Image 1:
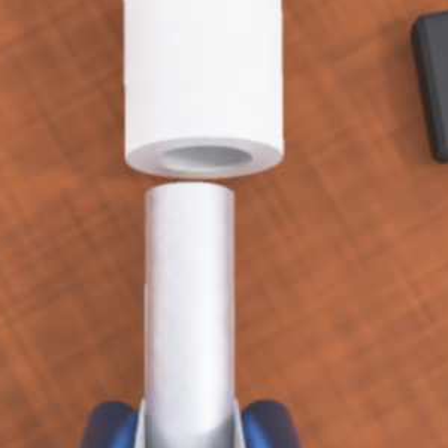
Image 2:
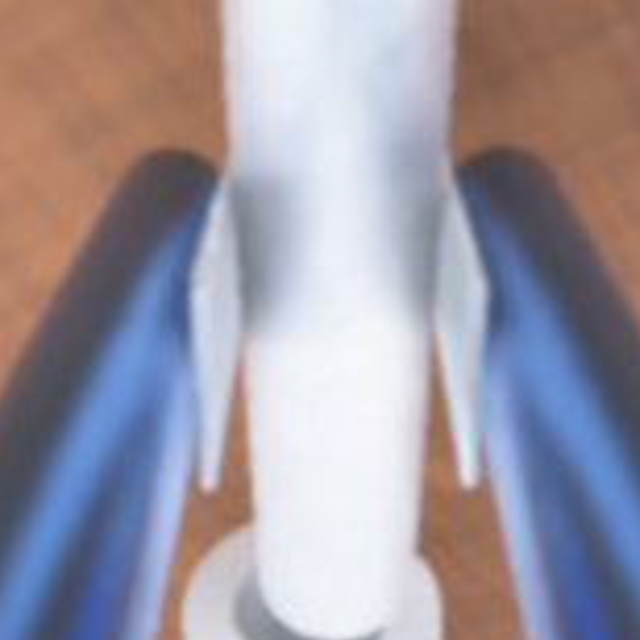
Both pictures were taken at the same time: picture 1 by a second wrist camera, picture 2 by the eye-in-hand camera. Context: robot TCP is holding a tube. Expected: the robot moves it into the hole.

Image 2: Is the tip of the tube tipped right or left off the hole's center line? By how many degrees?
0 degrees
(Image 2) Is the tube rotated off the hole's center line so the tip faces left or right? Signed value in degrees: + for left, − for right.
0
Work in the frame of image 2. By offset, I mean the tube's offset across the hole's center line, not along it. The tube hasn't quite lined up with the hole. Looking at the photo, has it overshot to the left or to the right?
It has overshot to the right.
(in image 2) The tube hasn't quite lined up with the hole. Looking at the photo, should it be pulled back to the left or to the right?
It should be pulled back to the left.
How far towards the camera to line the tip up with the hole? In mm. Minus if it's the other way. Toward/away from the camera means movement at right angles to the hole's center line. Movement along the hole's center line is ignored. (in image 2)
0.0
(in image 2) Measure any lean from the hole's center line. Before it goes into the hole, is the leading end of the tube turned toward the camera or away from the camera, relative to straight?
away
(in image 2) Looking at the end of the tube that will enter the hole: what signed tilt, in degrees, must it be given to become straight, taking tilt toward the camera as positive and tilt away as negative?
2°
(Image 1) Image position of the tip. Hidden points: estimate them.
[189, 195]
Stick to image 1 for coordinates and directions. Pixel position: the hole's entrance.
[204, 159]
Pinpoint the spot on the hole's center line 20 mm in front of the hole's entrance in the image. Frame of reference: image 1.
[204, 251]
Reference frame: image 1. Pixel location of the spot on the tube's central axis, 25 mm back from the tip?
[189, 310]
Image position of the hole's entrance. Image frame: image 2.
[311, 610]
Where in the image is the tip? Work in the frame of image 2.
[335, 575]
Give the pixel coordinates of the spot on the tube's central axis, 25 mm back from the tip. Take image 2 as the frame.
[336, 451]
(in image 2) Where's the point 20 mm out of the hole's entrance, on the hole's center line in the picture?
[308, 515]
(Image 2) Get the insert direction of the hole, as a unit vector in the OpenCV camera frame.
[0.01, 0.80, 0.60]
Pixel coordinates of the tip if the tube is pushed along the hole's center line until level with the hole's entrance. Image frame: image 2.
[336, 609]
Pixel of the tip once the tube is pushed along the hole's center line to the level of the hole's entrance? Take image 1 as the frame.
[189, 159]
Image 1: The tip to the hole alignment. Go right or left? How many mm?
3.2 mm right
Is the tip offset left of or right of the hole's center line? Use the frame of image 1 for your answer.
Left
